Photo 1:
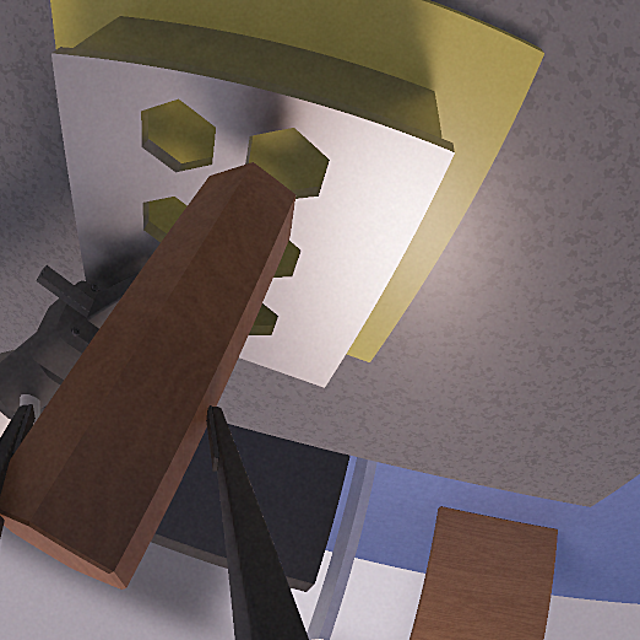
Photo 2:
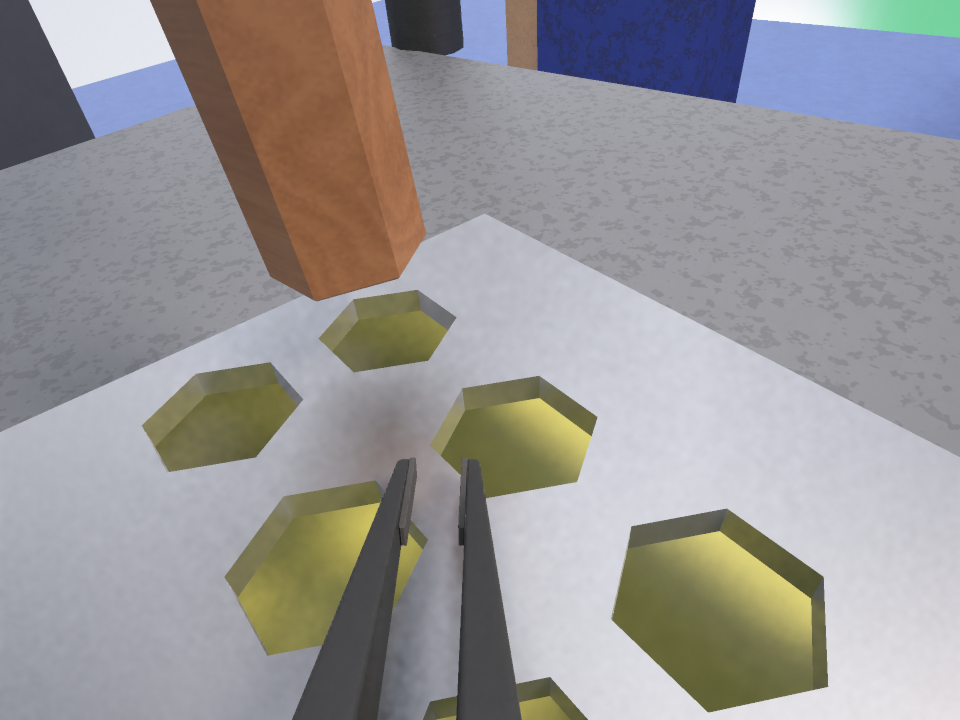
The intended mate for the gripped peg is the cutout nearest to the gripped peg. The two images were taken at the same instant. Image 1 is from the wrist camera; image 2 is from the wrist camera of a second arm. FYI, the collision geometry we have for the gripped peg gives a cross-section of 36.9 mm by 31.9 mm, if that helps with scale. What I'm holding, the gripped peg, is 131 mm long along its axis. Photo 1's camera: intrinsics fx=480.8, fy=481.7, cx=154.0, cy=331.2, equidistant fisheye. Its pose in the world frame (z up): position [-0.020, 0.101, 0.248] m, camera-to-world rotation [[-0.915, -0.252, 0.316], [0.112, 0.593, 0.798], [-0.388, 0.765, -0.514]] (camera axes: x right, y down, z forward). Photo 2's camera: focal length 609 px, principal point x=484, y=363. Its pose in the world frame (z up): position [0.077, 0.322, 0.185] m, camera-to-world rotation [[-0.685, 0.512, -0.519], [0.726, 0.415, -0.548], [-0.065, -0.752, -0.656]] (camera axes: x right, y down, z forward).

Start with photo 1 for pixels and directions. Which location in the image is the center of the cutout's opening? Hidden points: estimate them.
x=285, y=166
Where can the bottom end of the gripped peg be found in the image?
x=251, y=204
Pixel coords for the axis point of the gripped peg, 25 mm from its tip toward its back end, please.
x=228, y=244
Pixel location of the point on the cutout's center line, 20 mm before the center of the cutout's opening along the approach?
x=274, y=195
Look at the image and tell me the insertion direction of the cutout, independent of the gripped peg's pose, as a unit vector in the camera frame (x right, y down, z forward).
[0.39, -0.77, 0.51]
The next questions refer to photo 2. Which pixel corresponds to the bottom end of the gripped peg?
x=350, y=257
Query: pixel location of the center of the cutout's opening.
x=388, y=327
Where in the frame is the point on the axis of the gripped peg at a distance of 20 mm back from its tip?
x=323, y=175
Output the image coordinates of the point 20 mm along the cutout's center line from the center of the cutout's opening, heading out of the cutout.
x=374, y=263
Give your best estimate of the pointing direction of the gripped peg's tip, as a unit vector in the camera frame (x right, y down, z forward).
[0.15, 0.76, 0.63]
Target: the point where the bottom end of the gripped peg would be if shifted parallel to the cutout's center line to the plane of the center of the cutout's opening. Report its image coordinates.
x=371, y=344
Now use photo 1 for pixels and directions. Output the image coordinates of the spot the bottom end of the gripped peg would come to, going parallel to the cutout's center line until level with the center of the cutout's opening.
x=267, y=167
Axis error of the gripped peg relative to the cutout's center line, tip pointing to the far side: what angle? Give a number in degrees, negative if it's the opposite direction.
4
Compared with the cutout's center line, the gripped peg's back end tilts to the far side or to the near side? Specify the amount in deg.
4° to the near side
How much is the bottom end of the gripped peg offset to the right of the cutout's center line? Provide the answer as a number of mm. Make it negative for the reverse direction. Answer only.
-6.6
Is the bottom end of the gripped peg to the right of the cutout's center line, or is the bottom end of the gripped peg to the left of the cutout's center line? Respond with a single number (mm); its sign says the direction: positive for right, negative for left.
-6.6
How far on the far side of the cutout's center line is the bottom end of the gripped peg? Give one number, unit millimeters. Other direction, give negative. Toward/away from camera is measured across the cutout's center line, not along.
3.8
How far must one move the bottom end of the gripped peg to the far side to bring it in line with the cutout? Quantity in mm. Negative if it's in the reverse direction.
-3.8
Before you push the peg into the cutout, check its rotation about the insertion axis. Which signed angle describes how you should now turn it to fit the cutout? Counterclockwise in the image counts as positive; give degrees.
-7°
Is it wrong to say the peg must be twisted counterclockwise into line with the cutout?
Yes
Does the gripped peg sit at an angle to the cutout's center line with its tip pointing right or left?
Right
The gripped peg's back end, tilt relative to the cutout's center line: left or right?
Left
